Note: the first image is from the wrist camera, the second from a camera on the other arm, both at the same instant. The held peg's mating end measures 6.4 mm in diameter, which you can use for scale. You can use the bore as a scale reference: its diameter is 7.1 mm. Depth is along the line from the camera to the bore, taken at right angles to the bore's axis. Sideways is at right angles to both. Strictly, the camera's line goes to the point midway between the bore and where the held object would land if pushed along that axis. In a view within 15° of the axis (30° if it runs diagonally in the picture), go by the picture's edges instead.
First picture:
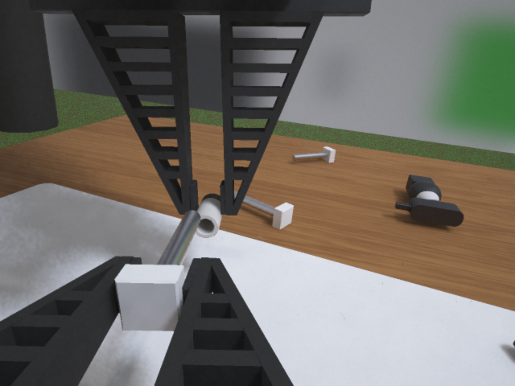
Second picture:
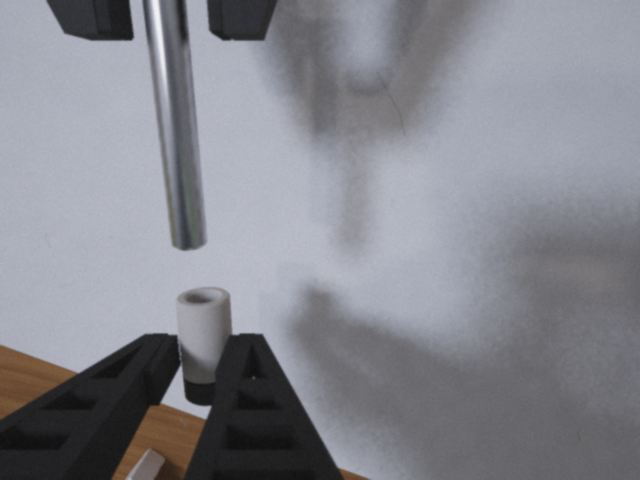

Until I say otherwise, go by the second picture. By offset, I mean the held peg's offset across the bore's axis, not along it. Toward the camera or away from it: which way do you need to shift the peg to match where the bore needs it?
Away

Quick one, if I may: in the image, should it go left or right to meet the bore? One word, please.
right

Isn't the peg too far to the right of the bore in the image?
No

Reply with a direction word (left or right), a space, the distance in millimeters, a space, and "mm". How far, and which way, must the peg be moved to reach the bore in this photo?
right 1.7 mm

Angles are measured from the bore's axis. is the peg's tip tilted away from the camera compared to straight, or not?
yes
